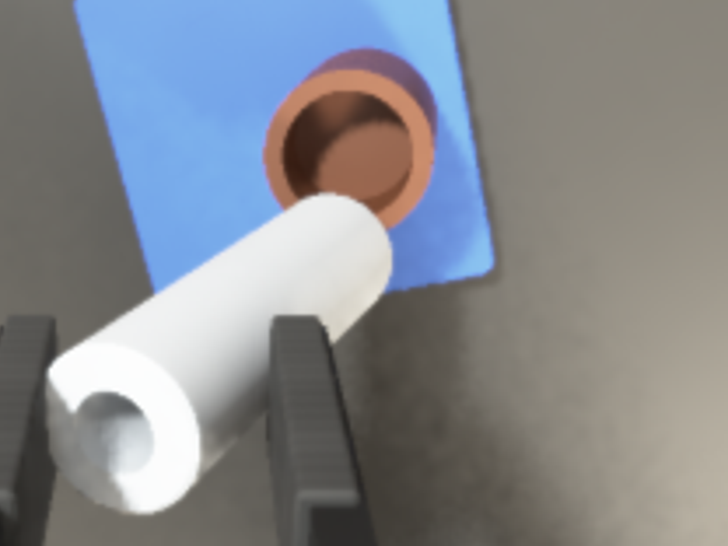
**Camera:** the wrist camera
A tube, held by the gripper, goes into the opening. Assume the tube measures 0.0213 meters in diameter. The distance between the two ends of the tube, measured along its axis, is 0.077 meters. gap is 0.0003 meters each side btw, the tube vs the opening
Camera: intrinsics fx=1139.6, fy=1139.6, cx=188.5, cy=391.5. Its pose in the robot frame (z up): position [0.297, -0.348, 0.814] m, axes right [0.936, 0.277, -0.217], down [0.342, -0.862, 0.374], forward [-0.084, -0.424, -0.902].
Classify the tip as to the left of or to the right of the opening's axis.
left
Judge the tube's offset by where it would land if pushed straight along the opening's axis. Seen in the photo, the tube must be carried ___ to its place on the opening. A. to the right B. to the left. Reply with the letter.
A
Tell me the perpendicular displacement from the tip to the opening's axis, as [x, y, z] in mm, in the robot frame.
[-3.2, 15.9, 0.0]
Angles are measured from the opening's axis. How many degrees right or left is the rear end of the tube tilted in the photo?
13° left.
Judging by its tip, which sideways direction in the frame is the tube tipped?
Right
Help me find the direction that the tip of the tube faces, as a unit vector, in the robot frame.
[0.21, 0.08, -0.97]
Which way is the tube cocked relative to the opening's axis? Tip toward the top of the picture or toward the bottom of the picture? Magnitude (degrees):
up, 1°
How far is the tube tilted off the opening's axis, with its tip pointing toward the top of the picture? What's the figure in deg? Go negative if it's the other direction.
1
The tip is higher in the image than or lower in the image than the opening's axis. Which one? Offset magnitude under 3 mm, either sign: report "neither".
lower
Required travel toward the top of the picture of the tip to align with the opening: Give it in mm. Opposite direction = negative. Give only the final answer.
16.1
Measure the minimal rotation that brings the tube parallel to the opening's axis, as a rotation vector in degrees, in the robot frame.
[-5, 12, 0]
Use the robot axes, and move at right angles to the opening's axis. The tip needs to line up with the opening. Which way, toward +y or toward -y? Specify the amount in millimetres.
+y, 15.9 mm
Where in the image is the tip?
(331,256)
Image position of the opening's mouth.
(346,157)
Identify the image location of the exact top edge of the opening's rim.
(350,90)
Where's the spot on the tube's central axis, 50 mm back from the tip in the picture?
(209,355)
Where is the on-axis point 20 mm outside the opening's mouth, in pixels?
(334,181)
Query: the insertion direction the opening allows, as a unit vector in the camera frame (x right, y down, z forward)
[0.22, -0.37, 0.90]
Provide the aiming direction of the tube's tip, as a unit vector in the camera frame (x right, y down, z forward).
[0.43, -0.36, 0.83]
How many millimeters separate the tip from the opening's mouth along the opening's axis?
Can't tell exactly when looking along the axis: about 0 to 16 mm. A look from the side would settle it.
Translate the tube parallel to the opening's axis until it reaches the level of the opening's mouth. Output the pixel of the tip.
(333,249)
